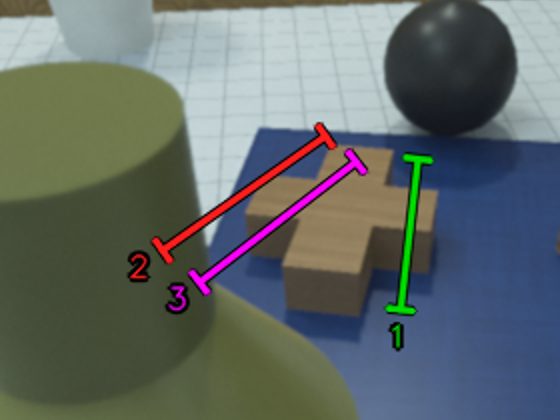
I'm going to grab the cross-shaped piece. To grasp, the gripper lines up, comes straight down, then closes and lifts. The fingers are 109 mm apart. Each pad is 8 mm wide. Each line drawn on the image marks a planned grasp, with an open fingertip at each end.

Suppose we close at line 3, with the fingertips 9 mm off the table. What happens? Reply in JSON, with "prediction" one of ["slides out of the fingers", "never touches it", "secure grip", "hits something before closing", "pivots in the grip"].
{"prediction": "secure grip"}
